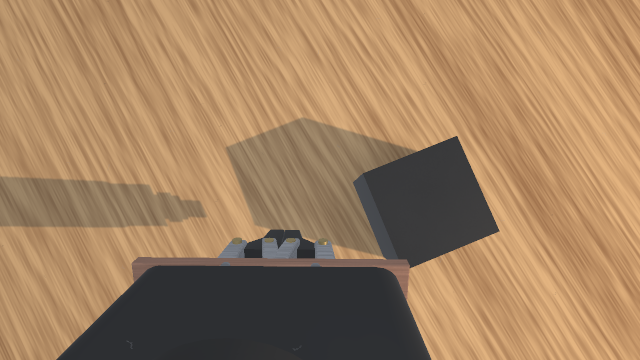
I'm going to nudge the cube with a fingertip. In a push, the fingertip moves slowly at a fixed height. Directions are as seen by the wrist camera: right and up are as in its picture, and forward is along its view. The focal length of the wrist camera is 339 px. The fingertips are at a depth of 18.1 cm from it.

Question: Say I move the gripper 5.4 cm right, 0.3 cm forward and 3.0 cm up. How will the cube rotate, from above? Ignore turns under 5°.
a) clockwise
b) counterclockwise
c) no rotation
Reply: a

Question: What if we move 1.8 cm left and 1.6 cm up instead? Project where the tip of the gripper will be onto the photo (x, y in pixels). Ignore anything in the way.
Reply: [251, 207]

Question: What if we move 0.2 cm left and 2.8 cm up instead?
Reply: [281, 185]

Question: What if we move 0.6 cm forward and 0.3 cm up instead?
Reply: [286, 230]

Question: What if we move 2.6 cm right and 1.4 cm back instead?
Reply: [333, 243]

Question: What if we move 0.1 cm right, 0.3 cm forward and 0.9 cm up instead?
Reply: [286, 221]

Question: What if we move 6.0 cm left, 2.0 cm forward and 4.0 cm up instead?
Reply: [186, 164]

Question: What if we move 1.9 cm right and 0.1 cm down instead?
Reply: [320, 240]
